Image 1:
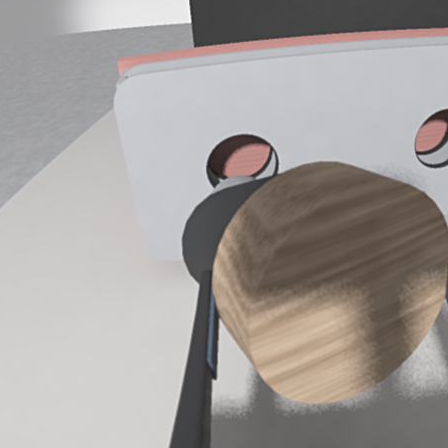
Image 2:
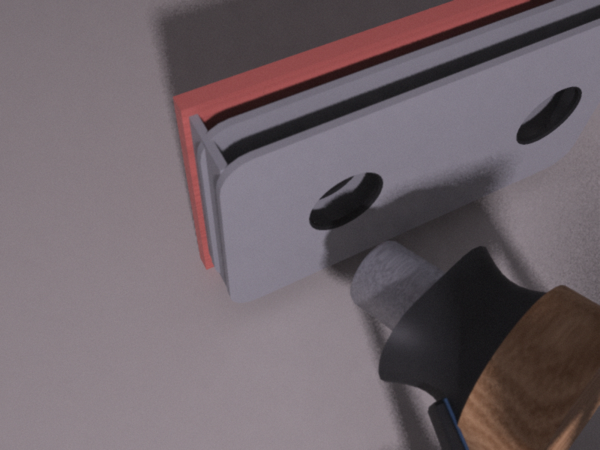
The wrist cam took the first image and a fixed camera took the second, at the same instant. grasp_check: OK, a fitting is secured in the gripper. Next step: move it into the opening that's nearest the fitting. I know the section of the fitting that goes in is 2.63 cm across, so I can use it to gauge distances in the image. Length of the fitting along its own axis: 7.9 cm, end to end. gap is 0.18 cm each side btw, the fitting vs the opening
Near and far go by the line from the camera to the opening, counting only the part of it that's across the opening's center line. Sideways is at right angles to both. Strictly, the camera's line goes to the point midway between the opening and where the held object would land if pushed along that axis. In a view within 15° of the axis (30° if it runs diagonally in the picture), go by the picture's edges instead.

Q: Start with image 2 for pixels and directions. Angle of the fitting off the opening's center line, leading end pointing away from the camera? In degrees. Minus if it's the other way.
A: +6

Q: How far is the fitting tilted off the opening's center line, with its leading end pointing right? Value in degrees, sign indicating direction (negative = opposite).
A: -20
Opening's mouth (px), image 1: [242, 167]
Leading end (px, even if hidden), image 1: [237, 208]
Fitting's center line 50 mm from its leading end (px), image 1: [303, 257]
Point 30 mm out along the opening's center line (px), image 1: [252, 204]
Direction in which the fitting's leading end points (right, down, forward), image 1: [-0.43, -0.17, 0.89]
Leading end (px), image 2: [374, 271]
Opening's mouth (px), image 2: [346, 202]
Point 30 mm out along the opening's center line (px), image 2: [389, 264]
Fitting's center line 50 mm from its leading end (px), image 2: [495, 353]
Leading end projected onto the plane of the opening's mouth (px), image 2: [332, 209]
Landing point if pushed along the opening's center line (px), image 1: [229, 171]
